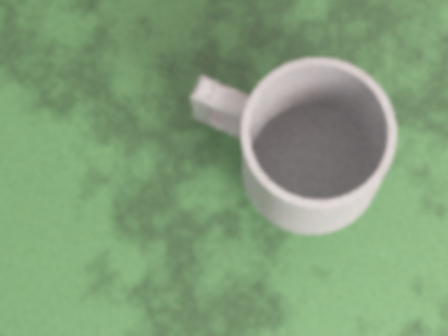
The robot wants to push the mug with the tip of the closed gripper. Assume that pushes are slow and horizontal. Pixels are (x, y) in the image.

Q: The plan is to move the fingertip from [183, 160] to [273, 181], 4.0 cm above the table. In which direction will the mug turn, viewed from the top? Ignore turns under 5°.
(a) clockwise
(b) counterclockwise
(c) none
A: b
